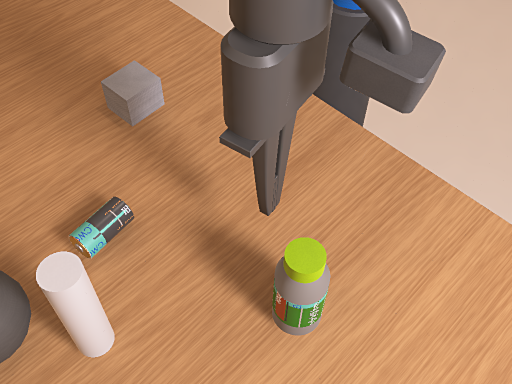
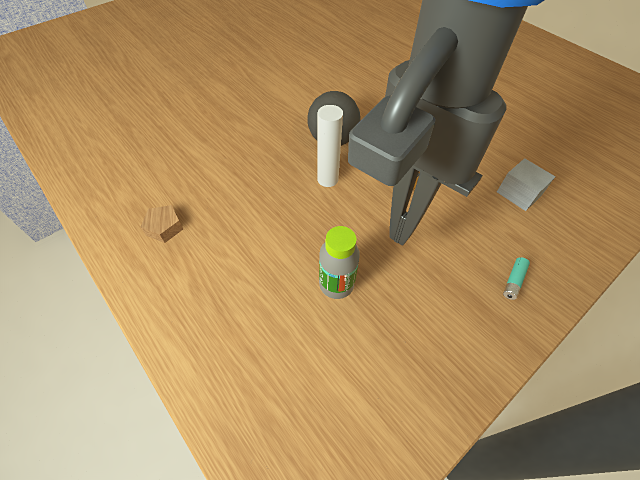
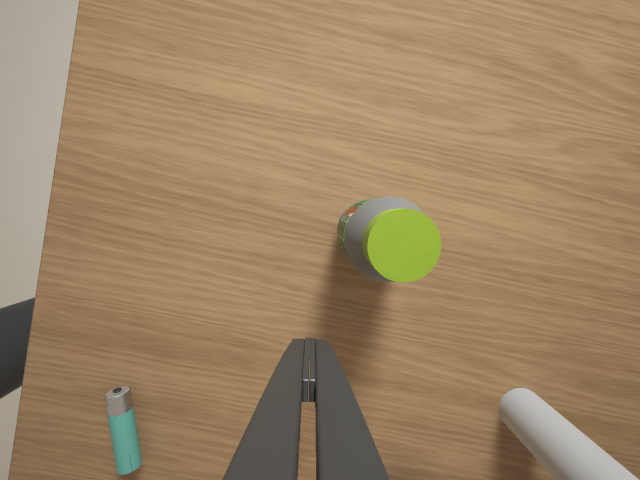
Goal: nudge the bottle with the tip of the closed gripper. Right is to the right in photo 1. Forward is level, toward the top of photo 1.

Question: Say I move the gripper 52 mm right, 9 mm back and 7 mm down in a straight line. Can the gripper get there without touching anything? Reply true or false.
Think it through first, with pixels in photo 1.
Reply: Path of the gripper's tip: [269, 207] to [337, 223]
Height above the table: 61 mm to 53 mm
Nothing is in the way.
Answer: true
